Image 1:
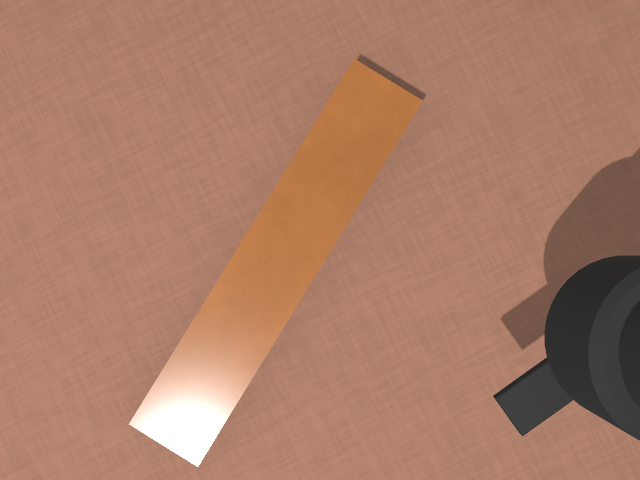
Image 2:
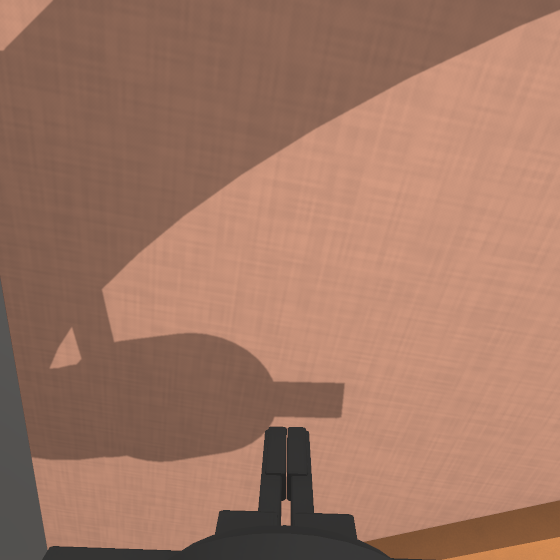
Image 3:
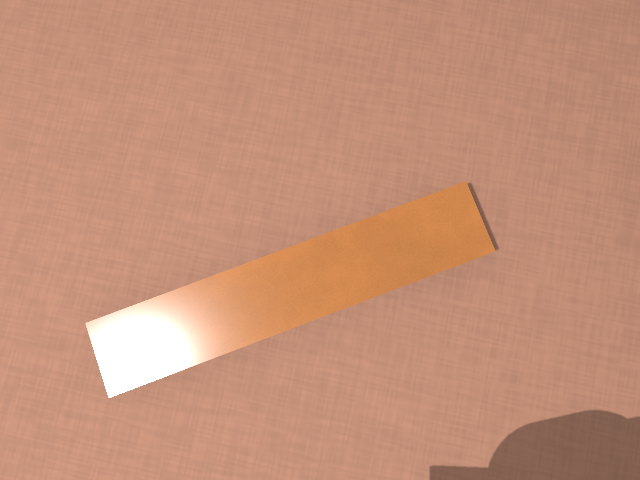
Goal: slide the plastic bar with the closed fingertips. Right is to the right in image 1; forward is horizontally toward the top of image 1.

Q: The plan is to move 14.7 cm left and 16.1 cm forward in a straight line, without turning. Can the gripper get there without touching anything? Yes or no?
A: Yes
